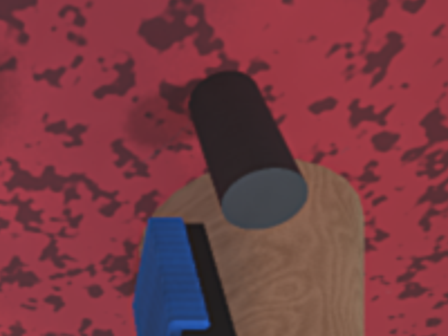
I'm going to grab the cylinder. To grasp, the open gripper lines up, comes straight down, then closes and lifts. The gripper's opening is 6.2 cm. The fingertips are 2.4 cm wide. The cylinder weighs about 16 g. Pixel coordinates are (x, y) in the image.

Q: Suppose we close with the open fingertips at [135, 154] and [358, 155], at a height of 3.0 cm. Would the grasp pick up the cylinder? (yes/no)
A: yes
